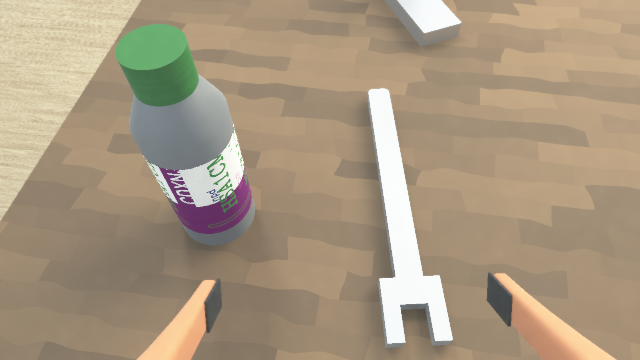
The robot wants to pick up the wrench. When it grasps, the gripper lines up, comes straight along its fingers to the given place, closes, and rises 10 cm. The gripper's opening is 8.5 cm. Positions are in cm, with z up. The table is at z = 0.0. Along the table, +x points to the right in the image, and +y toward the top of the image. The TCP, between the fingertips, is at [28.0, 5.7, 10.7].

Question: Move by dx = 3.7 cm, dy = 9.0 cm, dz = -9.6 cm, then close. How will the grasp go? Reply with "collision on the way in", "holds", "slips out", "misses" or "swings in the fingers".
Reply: holds

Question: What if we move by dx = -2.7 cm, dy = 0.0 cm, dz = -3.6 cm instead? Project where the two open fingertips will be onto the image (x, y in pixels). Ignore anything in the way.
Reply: [169, 325] and [388, 321]

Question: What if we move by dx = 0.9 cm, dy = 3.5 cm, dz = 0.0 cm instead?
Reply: [257, 199] and [491, 193]

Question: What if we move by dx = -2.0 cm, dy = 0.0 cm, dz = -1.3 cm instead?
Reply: [172, 306] and [418, 301]
